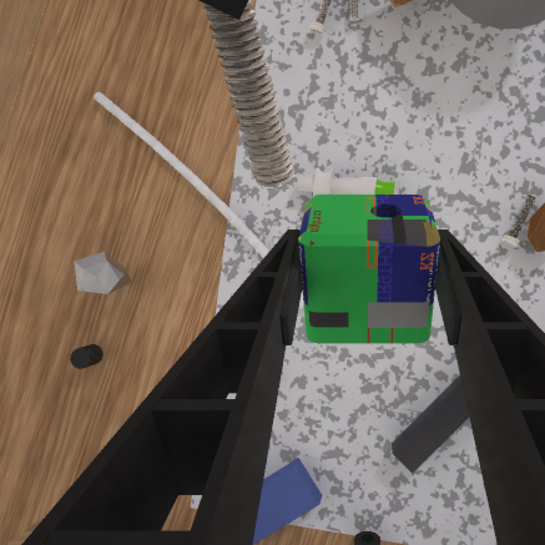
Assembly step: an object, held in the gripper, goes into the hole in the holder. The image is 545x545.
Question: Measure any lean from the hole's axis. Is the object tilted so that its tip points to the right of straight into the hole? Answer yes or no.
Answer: yes
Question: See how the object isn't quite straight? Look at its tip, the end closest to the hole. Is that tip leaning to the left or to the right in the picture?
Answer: Right
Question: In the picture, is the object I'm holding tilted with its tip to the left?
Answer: No
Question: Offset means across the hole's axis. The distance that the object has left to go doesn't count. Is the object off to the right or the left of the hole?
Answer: It's off to the left.
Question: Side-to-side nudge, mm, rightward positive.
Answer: 20 mm
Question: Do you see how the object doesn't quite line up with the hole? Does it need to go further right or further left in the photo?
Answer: It needs to go further right.
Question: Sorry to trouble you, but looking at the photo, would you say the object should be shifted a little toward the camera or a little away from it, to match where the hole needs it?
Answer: away
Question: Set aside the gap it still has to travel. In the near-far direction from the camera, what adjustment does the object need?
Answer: Move it farther from the camera.
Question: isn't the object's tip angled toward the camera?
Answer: no
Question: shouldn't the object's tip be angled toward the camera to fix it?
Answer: yes
